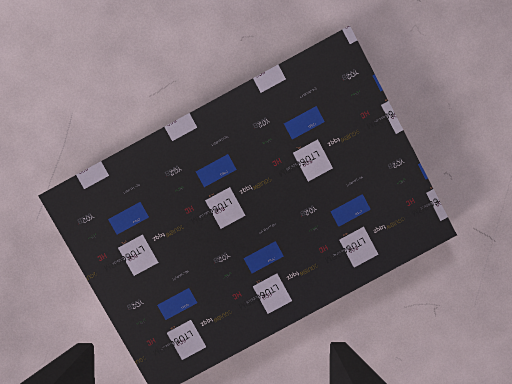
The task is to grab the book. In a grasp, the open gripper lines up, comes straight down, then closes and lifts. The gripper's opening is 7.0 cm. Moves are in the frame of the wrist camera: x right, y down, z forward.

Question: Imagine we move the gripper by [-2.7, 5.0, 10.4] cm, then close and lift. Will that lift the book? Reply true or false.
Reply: false

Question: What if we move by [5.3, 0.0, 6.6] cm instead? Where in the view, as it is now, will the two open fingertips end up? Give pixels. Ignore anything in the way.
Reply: [267, 308] and [423, 307]
